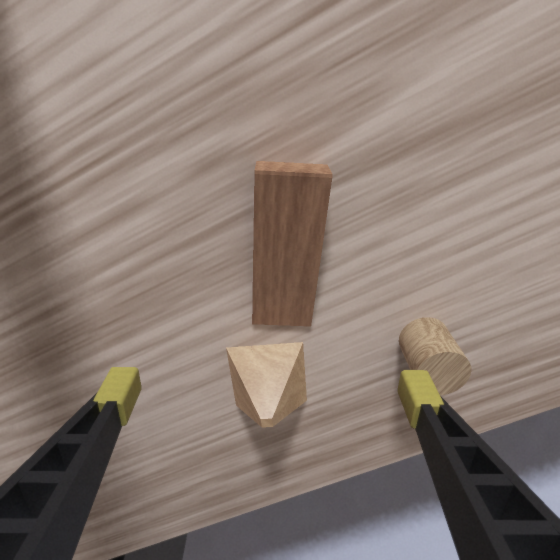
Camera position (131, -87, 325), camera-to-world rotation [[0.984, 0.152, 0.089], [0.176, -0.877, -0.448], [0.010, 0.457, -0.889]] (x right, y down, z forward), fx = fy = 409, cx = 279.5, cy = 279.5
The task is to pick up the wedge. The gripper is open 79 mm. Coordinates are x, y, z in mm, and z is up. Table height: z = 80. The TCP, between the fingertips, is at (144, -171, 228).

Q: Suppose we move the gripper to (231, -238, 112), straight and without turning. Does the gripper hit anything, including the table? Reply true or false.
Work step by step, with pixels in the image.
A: Path of the gripper's tip: (270, 379) to (387, 356)
Height above the table: 148 mm to 32 mm
After 149 mm, a finger hits the cylinder at (455, 363).
Answer: true

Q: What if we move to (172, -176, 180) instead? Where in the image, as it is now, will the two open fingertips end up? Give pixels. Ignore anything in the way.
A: (240, 320) and (427, 323)

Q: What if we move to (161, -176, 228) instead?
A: (193, 398) and (443, 400)

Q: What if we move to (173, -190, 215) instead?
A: (229, 405) and (446, 407)

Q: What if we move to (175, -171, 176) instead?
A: (249, 306) and (434, 308)

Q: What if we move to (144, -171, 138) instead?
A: (193, 258) and (350, 260)

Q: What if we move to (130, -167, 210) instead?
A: (111, 327) and (346, 330)

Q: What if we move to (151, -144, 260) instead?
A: (132, 388) and (509, 392)

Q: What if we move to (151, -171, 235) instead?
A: (158, 398) and (428, 400)
